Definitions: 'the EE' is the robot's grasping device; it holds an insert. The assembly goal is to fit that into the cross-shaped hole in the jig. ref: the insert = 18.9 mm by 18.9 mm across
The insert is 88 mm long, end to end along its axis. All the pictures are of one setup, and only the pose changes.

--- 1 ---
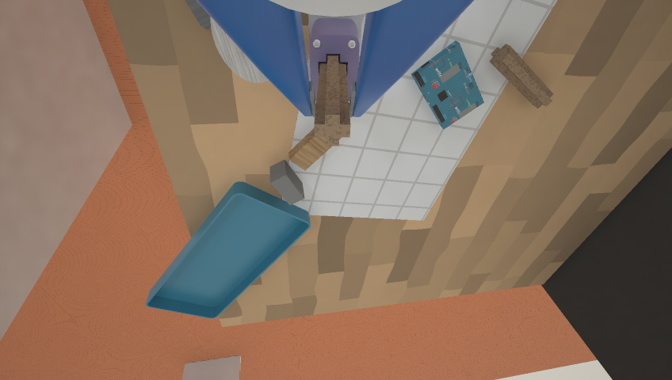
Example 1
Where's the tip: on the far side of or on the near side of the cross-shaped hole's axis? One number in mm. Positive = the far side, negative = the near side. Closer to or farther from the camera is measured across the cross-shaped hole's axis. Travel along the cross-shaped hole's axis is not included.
0

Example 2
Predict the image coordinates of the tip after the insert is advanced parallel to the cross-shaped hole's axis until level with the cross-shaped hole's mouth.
(332, 68)

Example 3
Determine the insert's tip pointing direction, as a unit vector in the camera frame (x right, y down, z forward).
[0.00, -0.66, 0.75]

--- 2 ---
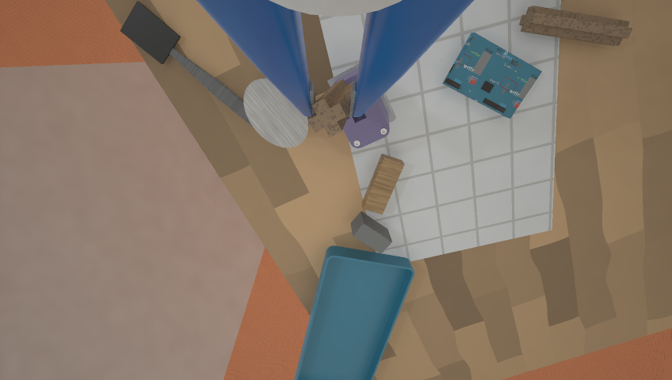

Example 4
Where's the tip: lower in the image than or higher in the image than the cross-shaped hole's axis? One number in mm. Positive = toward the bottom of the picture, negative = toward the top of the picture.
-14

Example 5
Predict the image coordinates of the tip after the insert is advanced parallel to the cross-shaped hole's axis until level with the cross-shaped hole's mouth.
(345, 90)

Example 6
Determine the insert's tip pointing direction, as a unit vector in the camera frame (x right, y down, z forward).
[0.13, -0.43, 0.89]

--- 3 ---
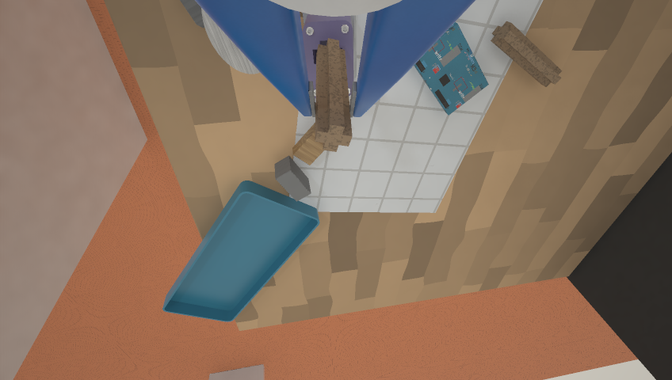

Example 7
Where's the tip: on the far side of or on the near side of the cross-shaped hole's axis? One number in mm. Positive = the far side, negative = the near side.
-5

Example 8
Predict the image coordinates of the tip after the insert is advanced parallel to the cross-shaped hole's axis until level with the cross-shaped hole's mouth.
(330, 49)

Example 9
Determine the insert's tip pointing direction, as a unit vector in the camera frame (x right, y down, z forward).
[-0.03, -0.80, 0.60]

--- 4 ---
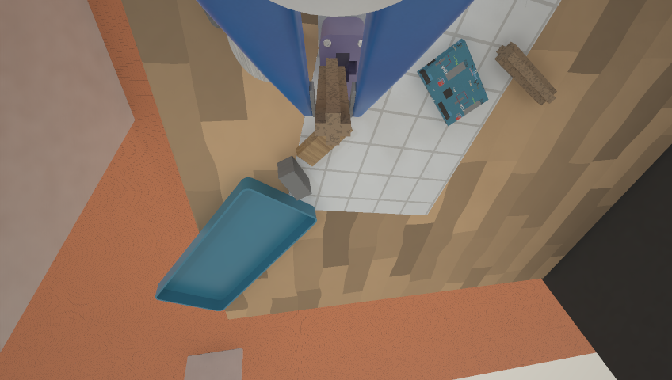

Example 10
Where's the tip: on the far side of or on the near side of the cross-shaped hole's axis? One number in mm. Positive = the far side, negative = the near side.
0

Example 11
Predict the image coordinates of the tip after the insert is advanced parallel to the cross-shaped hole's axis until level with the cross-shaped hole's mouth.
(331, 68)

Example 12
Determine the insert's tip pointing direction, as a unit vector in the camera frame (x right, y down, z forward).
[-0.02, -0.65, 0.76]
